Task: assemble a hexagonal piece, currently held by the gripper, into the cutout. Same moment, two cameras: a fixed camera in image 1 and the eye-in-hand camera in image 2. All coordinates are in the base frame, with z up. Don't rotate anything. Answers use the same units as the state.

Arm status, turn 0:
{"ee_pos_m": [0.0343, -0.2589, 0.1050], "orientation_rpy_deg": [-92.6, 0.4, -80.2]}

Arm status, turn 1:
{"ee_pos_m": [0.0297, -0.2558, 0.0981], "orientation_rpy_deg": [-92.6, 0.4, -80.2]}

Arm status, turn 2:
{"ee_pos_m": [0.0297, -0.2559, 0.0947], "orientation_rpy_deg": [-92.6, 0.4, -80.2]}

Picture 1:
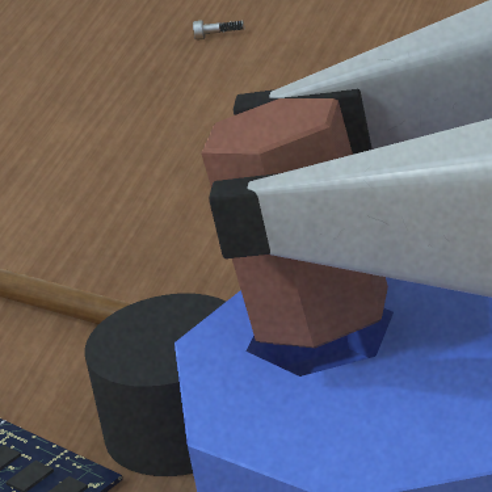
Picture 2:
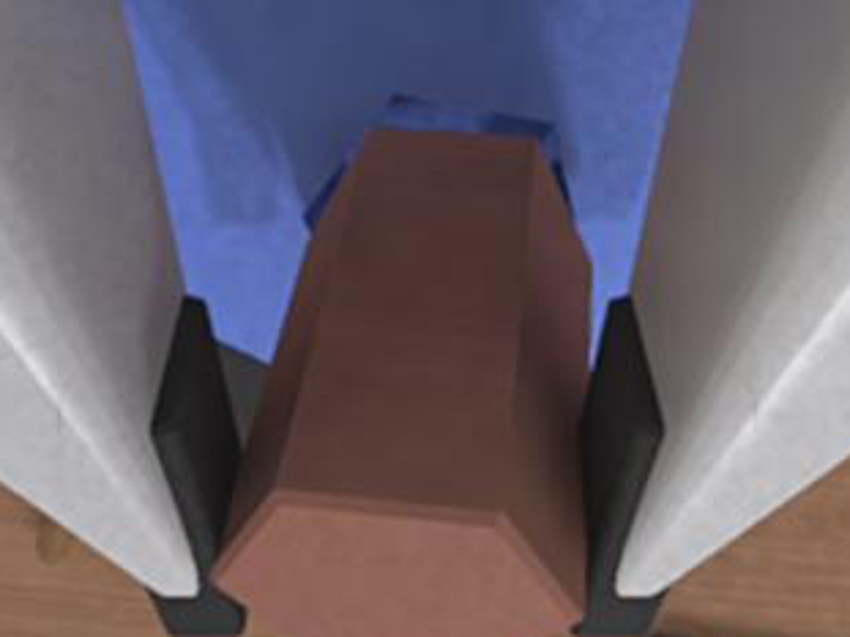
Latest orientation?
[-92.6, 0.4, -80.2]

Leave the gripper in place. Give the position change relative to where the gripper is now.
[0.0000, 0.0000, 0.0000]

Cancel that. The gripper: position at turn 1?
[0.0297, -0.2558, 0.0981]

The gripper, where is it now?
[0.0297, -0.2559, 0.0947]
